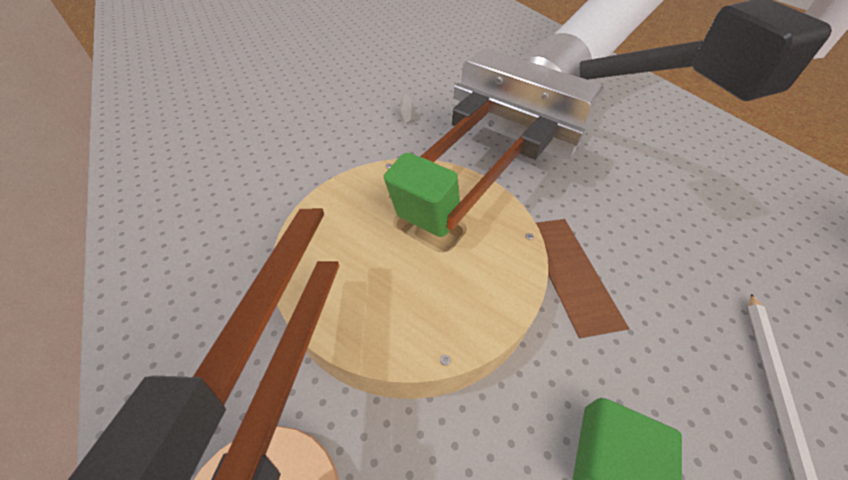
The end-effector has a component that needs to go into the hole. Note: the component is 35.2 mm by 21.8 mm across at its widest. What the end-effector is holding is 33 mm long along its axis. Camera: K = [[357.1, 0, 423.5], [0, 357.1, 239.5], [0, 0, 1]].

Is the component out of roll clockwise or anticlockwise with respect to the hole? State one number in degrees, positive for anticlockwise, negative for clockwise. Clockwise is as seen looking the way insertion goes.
0

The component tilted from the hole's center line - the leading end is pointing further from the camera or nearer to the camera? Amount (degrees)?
8° further

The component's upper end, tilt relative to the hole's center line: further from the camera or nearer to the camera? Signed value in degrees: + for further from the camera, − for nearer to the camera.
-8

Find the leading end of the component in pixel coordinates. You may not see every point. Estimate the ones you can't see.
[428, 213]

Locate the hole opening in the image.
[429, 225]

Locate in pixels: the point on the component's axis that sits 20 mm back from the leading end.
[423, 191]

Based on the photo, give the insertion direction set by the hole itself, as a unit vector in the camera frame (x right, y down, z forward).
[-0.02, 0.63, 0.78]

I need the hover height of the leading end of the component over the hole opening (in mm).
9.1

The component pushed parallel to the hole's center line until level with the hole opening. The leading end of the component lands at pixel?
[427, 223]

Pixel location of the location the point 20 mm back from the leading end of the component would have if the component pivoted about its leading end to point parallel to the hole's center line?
[429, 187]

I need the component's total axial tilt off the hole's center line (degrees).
12
